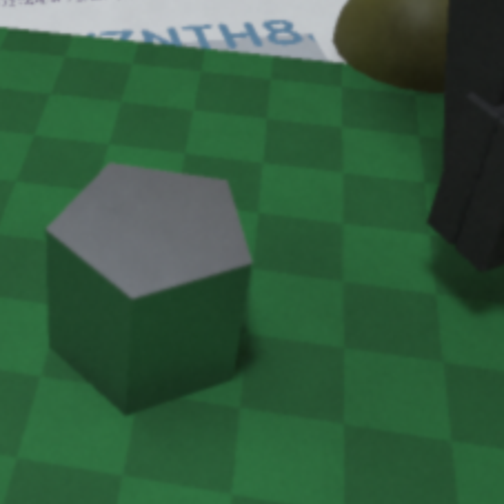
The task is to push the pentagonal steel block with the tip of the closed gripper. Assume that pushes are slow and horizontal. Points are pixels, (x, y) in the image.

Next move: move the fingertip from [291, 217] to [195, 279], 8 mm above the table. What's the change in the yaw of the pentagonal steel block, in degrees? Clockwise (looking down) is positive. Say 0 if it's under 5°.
0
